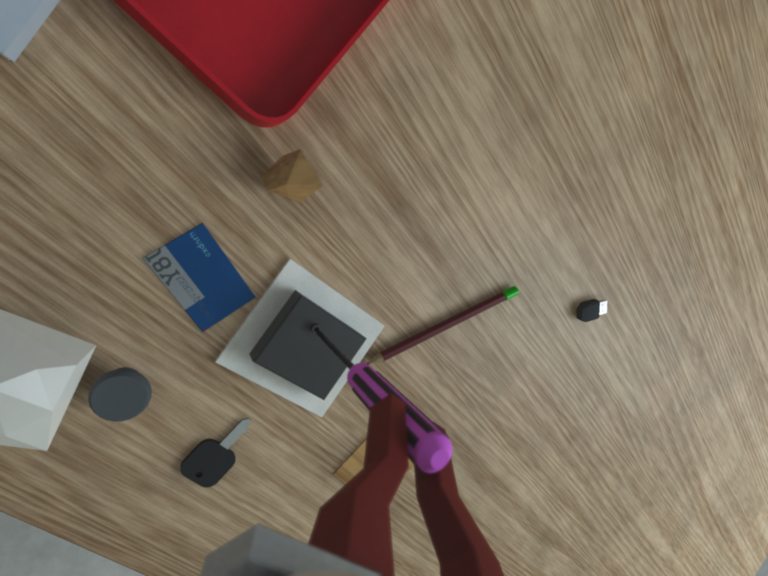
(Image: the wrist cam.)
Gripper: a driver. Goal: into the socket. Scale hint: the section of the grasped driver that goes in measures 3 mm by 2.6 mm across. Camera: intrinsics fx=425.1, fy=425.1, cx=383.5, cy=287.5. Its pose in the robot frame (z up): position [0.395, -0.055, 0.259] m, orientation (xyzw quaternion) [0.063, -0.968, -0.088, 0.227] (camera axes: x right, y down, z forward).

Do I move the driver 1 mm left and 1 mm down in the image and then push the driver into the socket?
No. That move goes the wrong way. Swing the driver's rear end 3 degrees right and 2 degrees down in the image, pivoting on its leading end. Shift the driver 1 mm right and 1 mm down in the image. Then push it straight in.

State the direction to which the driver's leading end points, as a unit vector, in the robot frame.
[-0.05, 0.03, -1.00]

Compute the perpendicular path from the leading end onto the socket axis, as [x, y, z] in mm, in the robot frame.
[-1.3, 0.7, 0.0]

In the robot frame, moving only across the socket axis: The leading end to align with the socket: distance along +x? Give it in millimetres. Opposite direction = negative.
-1

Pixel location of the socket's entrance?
(316, 329)

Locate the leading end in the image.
(318, 332)

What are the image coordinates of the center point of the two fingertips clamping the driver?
(408, 419)

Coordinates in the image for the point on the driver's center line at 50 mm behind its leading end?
(344, 359)

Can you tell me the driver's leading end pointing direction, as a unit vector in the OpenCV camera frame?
[-0.39, -0.16, 0.91]

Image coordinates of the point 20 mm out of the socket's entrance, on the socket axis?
(326, 339)

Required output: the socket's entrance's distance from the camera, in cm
26.0 cm

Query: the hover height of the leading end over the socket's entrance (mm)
9 mm

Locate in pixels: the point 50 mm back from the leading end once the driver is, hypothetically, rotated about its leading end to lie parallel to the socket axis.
(349, 363)

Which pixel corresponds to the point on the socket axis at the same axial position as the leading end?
(320, 333)

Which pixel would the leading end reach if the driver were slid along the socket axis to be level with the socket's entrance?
(314, 328)
